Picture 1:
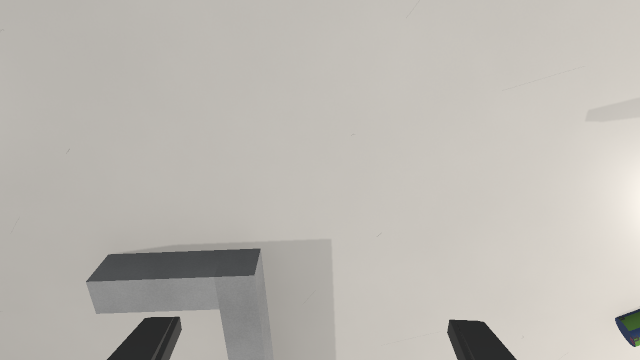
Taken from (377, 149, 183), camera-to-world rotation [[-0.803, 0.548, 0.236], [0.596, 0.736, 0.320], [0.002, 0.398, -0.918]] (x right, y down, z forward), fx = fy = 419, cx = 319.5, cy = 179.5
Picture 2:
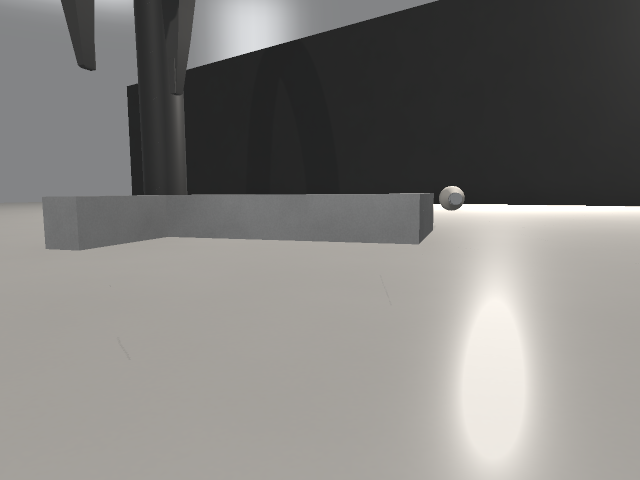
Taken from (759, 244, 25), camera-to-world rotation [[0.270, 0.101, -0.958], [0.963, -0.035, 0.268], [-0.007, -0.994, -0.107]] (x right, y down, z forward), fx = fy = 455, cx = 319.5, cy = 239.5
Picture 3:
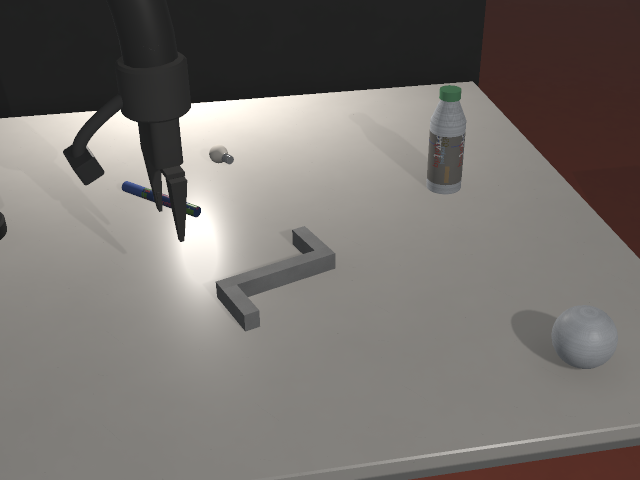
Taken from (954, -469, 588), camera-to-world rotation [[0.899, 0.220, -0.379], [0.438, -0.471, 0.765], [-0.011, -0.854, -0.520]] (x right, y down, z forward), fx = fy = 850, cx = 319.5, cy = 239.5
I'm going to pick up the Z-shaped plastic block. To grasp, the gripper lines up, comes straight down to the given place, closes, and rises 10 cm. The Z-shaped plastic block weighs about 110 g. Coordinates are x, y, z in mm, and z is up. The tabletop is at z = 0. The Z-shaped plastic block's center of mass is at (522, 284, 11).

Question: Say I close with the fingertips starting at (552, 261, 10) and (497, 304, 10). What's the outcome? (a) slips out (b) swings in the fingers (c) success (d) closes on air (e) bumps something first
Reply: c
